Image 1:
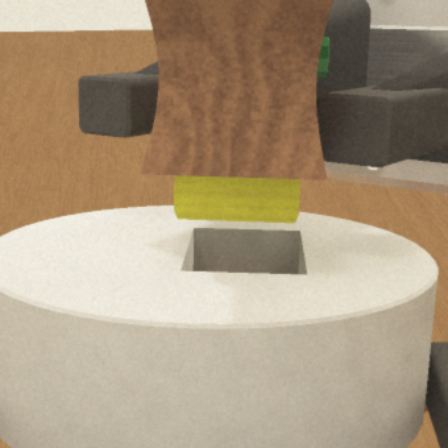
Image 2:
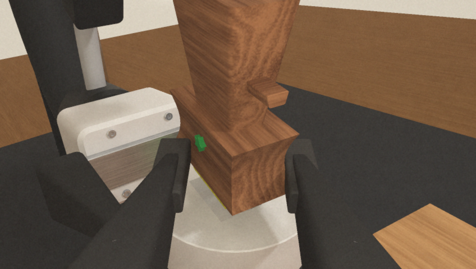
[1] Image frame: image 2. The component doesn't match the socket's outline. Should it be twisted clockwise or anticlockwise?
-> anticlockwise
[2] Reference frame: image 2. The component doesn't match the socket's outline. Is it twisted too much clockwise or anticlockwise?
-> clockwise
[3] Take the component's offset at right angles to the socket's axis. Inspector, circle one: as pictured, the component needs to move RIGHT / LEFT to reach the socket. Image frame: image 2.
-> Left
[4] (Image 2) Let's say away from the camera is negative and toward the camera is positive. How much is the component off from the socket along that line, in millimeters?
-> +1.3 mm
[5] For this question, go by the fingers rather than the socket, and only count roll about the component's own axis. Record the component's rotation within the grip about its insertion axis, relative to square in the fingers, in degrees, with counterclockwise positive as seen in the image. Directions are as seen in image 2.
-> +30°
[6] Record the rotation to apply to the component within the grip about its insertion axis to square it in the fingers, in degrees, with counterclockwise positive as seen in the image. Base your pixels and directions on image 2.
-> -30°
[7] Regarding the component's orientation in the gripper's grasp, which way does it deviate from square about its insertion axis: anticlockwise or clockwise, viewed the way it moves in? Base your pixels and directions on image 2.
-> Anticlockwise
